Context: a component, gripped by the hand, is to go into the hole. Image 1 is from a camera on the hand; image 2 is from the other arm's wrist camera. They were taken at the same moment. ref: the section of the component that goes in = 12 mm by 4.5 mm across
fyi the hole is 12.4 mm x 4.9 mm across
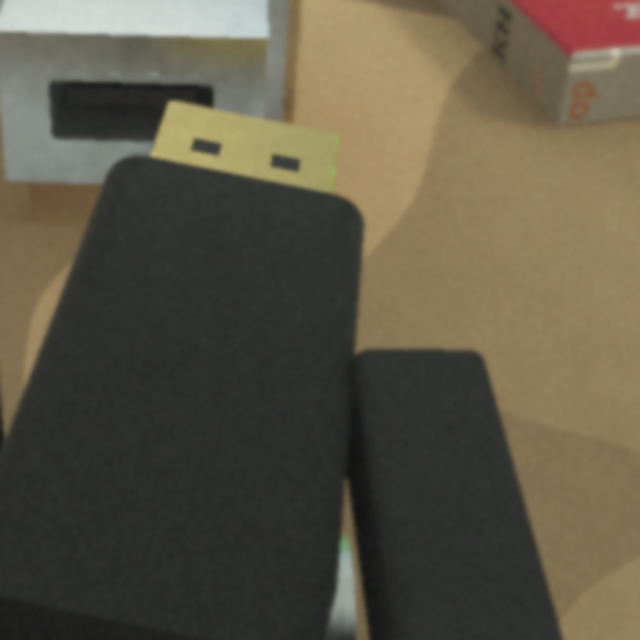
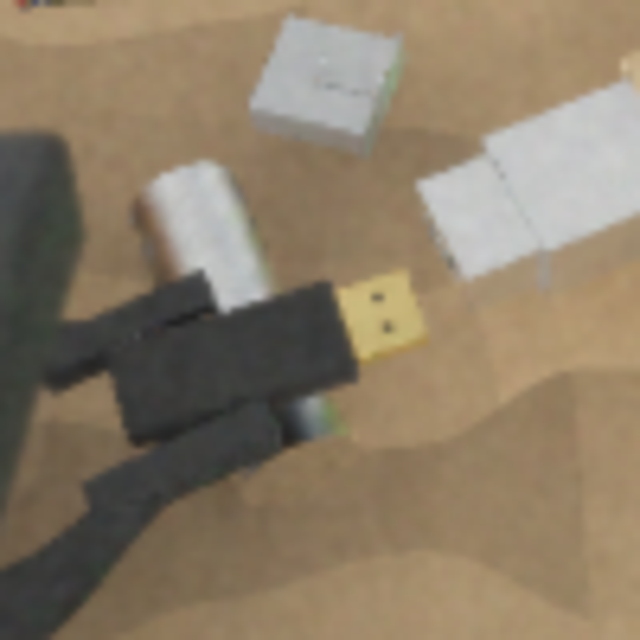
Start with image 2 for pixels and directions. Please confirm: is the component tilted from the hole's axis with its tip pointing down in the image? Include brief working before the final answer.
Tip at (417, 306)
30 mm back along its center line: (236, 363)
If it were straight, that would be at (242, 381)
The difference has a component of 18.4 px up in the image
At about 6.37 px/mm, that's 18.4 / 6.37 = 2.9 mm
Its tail end leans asin(2.9 / 30) = 6° that way, so its tip points down in the image
=> Yes
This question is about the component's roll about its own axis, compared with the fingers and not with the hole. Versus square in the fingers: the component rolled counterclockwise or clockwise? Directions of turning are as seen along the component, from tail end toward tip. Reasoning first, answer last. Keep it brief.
Across its tip, its midline runs from (405, 273) to (429, 340)
Square in the fingers, that would run from (405, 275) to (428, 338)
So it's rolled about 8° clockwise
=> Clockwise
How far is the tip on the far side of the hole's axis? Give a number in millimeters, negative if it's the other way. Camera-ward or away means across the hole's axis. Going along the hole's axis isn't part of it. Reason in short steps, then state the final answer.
Image 2: tip at (417, 306), hole at (442, 249)
Image 1: tip at (248, 144), hole at (131, 112)
Let g be the gap along the axis, d the offset away from image 2's camera, and s the offset downward in image 2
s ≈ 6.8 mm
In image 2 it looks 7.3 mm out along the axis: 0.99 g + 0.17 d = 7.3
In image 1 it looks 0.9 mm out along the axis: 0.46 g + 0.84 d + 0.29 s = 0.9
Solving: g = 8.4 mm, d = -5.9 mm
=> -5.9
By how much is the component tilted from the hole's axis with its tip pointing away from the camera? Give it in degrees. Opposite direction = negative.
-2
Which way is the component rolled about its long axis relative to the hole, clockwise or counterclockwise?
Clockwise
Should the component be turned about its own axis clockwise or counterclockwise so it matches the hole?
Counterclockwise
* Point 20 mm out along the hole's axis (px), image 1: (110, 255)
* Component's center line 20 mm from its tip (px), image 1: (212, 305)
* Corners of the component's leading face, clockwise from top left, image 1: (169, 98), (340, 133), (326, 189), (160, 155)
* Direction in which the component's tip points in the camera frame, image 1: [0.15, -0.61, 0.78]
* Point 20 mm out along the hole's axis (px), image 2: (331, 296)
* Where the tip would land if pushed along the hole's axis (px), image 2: (464, 286)
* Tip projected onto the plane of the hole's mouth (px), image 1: (248, 90)
